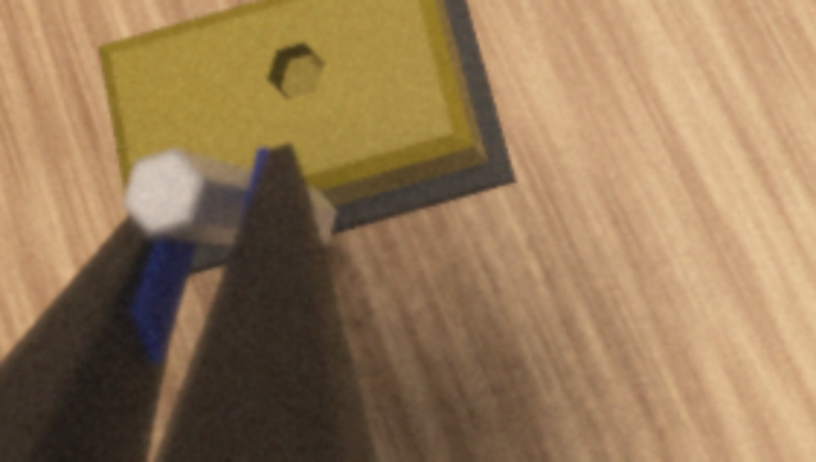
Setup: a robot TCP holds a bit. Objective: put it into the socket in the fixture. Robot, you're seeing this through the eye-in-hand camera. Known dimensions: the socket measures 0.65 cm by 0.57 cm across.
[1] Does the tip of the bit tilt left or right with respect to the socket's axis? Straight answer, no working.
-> Right
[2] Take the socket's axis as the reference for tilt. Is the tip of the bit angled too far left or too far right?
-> Too far right
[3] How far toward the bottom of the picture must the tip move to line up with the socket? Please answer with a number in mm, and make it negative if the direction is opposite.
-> -16.5
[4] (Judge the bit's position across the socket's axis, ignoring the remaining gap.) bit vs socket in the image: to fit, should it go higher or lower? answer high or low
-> high
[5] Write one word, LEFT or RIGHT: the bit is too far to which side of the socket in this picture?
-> RIGHT
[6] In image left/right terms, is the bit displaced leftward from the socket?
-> No
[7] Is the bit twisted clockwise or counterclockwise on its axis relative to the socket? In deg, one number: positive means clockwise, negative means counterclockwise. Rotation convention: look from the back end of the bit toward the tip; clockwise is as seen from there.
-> -1
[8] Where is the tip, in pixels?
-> (307, 220)
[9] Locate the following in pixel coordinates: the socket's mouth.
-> (295, 70)
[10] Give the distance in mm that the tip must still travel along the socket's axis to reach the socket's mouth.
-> Can't tell exactly when looking along the axis: probably 4 to 22 mm. A look from the side would settle it.
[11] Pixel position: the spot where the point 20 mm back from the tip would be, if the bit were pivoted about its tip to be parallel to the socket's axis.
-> (262, 206)
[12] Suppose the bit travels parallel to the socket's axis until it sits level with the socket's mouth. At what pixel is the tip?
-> (331, 226)
